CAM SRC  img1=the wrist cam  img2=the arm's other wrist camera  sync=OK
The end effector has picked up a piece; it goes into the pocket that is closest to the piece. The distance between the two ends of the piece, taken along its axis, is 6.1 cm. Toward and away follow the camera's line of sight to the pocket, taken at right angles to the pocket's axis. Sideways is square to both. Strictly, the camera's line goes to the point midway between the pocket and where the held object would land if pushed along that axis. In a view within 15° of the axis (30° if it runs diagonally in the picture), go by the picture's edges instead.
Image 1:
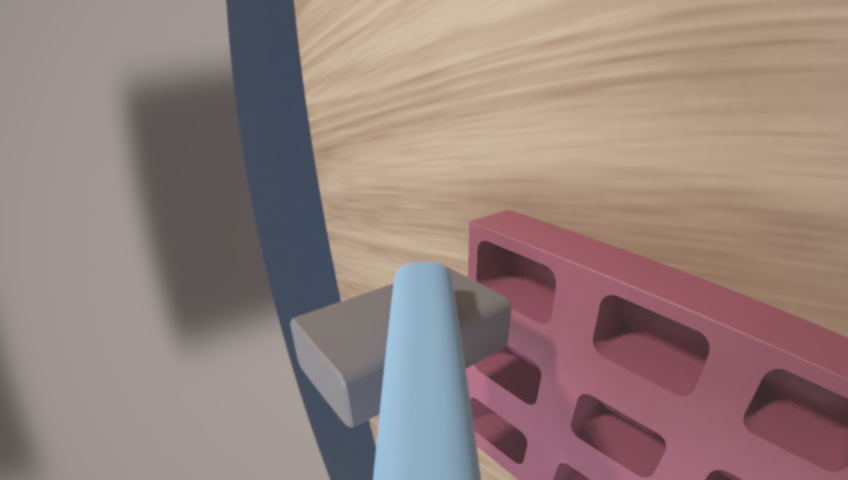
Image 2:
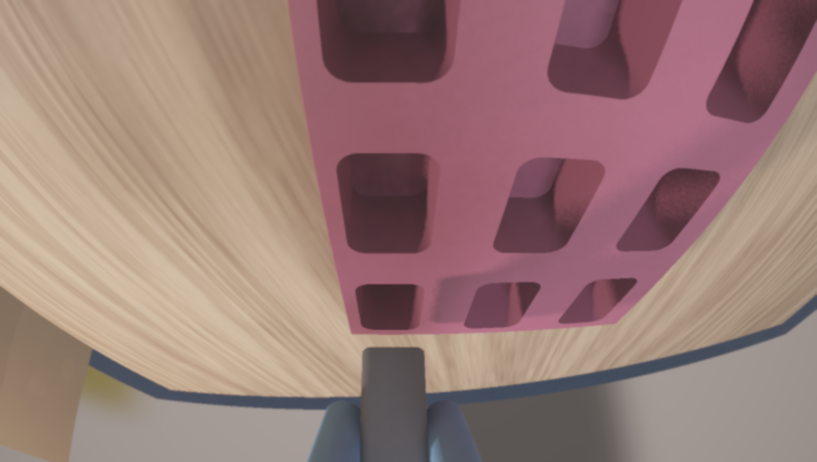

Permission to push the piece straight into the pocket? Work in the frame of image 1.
No. Move the piece 1.7 mm toward the top of the picture. Then slide it straight in.
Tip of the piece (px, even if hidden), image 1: (473, 304)
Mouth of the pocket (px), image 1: (512, 281)
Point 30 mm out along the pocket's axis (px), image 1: (454, 307)
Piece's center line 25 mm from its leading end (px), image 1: (417, 329)
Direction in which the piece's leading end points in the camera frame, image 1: [0.79, -0.24, 0.56]
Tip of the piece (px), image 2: (393, 363)
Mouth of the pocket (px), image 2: (390, 309)
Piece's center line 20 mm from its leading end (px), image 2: (393, 418)
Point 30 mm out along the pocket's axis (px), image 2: (390, 385)
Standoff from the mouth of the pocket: 22.0 mm
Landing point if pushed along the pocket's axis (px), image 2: (393, 308)
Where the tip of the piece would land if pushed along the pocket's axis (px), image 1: (514, 284)
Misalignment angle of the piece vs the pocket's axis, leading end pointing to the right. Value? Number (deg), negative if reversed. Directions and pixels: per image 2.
0
